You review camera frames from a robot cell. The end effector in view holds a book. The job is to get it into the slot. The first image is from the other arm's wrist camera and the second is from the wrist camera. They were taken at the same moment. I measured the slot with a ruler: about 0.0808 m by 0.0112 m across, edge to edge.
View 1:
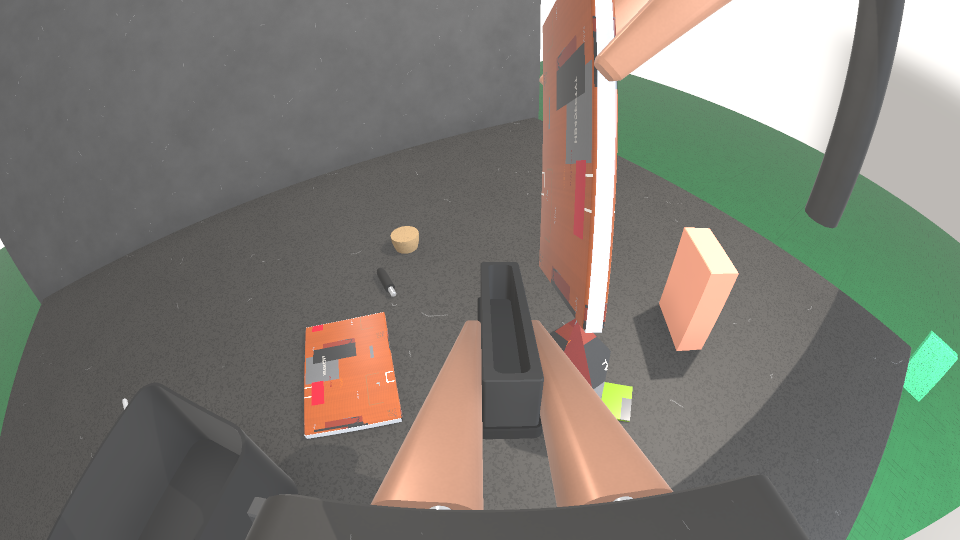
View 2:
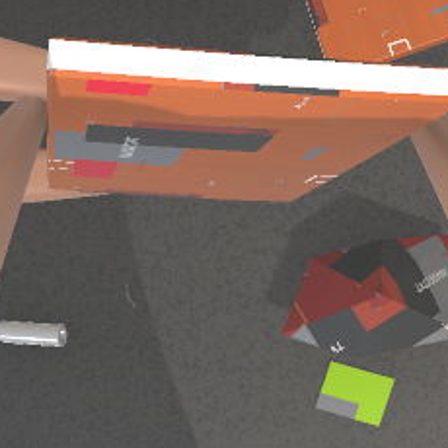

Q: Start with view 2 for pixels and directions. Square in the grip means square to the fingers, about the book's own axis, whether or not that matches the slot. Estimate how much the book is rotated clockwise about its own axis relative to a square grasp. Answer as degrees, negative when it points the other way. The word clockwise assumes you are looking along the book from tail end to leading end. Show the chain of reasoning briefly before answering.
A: Across its leading end, its midline runs from [49, 178] to [289, 191]
Square in the fingers, that would run from [49, 178] to [289, 191]
So it's rolled about 0°
Final answer: 0
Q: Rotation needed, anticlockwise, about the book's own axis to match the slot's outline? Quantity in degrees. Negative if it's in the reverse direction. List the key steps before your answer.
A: Across its leading end, its midline runs from [49, 178] to [289, 191]
Matched to the slot, that would run from [49, 176] to [289, 193]
So it's rolled about 1° anticlockwise
Final answer: -1
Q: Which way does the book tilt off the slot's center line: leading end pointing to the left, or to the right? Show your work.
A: Leading end at [172, 186]
50 mm back along its center line: [202, 152]
If it were straight, that would be at [168, 148]
The difference has a component of 34.3 px to the right
At about 4.04 px/mm, that's 34.3 / 4.04 = 8.5 mm
Its tail end leans asin(8.5 / 50) = 10° that way, so its leading end points to the left
Final answer: left
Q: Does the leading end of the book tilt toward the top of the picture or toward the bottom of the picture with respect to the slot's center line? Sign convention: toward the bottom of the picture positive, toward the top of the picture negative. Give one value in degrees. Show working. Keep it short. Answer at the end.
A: Leading end at [172, 186]
50 mm back along its center line: [202, 152]
If it were straight, that would be at [168, 148]
The difference has a component of 3.0 px toward the bottom of the picture
At about 3.9 px/mm, that's 3.0 / 3.9 = 0.8 mm
Its tail end leans asin(0.8 / 50) = 1° that way, so its leading end points toward the top of the picture
Final answer: -1
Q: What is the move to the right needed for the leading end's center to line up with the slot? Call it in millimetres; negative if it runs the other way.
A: +2.2
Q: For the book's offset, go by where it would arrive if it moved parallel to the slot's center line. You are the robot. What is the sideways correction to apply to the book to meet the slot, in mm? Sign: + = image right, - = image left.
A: +2.2 mm
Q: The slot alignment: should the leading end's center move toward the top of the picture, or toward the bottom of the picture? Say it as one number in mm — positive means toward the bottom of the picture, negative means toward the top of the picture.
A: -22.1
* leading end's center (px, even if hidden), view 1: [564, 292]
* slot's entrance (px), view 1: [504, 306]
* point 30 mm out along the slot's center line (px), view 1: [507, 231]
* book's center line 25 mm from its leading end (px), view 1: [568, 226]
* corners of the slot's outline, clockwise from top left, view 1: [488, 264], [511, 264], [531, 372], [493, 373]
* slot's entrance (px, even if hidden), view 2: [179, 123]
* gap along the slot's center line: 6.5 mm
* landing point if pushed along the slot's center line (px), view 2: [172, 190]
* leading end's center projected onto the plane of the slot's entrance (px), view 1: [562, 307]
